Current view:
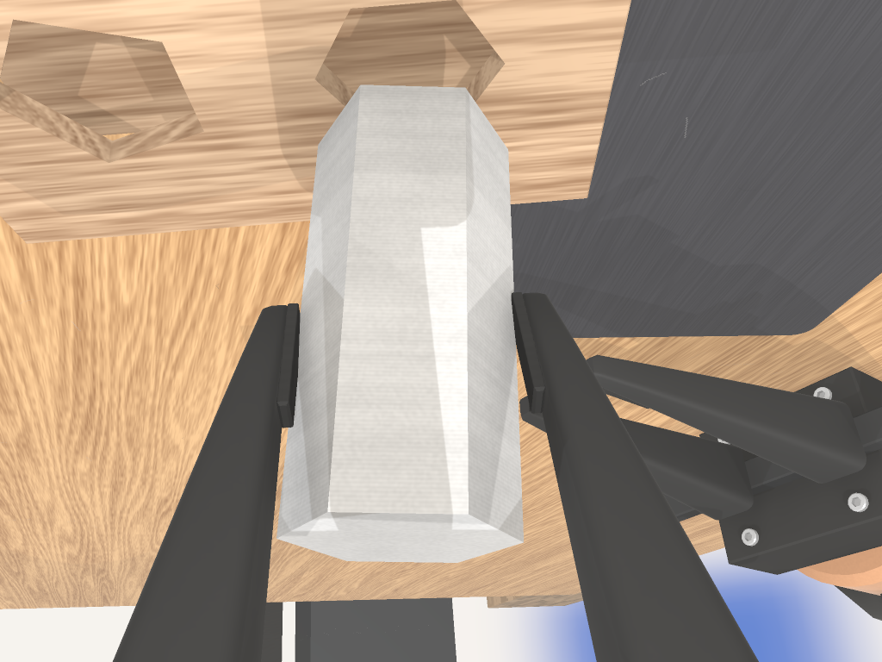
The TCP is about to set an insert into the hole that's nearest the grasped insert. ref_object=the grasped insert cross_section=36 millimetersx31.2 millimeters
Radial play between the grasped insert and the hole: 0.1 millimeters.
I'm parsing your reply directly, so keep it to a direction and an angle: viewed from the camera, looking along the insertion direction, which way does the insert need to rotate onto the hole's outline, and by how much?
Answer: counterclockwise 4°
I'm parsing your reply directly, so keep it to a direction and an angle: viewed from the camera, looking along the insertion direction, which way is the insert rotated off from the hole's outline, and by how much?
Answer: clockwise 4°
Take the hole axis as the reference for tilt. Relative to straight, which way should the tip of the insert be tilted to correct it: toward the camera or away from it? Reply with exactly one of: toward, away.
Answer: toward
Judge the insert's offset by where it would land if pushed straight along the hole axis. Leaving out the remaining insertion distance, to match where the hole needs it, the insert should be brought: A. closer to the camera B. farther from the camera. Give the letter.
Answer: A
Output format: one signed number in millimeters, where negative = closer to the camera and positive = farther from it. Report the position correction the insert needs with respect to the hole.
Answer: -5.9
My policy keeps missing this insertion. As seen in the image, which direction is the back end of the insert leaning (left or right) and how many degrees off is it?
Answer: Left, 5 degrees
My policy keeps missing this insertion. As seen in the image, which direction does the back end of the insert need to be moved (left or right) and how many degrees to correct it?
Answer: Right, 5 degrees
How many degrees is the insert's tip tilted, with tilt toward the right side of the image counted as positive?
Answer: 5°
